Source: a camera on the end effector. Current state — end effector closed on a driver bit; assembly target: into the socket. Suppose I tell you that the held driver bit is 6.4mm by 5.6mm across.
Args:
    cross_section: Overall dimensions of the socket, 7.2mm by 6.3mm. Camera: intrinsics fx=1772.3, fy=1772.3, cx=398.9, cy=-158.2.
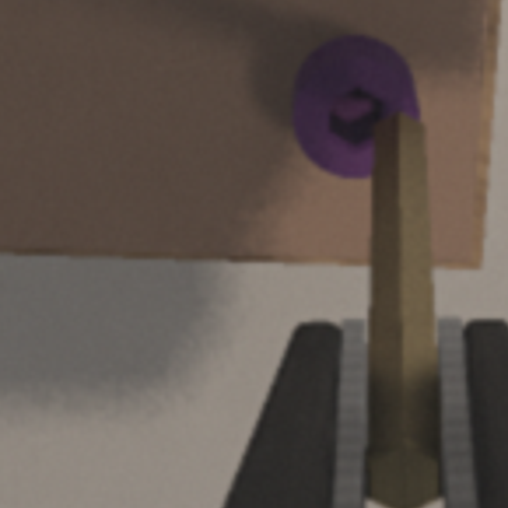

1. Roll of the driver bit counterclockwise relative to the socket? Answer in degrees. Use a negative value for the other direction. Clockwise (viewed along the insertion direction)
4

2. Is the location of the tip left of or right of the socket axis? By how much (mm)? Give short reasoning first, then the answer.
Tip at [399, 137], socket at [356, 118]
Gap along the axis ≈ 11.4 mm
Pushed straight in, it lands at [393, 101]
Its miss has a component of 38.7 px right
Scale that way ≈ 8.71 px/mm
Offset = 38.7 / 8.71 = 4.4 mm
Answer: Right, 4.4 mm

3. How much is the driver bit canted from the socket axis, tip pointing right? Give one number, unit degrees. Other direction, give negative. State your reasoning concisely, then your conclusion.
Tip at [399, 137]
50 mm back along its center line: [402, 359]
If it were straight, that would be at [433, 359]
The difference has a component of 30.3 px left
At about 12.36 px/mm, that's 30.3 / 12.36 = 2.5 mm
Its rear end leans asin(2.5 / 50) = 3° that way, so its tip points right
Answer: 3

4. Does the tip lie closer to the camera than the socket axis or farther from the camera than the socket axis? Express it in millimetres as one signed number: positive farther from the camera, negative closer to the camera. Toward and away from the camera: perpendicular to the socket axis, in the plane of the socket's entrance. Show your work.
Tip at [399, 137], socket at [356, 118]
Gap along the axis ≈ 11.4 mm
Pushed straight in, it lands at [393, 101]
Its miss has a component of 12.4 px closer to the camera
Scale that way ≈ 8.26 px/mm
Offset = 12.4 / 8.26 = 1.5 mm
Answer: -1.5
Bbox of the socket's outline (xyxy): [329, 90, 384, 146]
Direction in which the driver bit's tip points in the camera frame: [-0.01, -0.20, 0.98]
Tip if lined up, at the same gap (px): [360, 155]
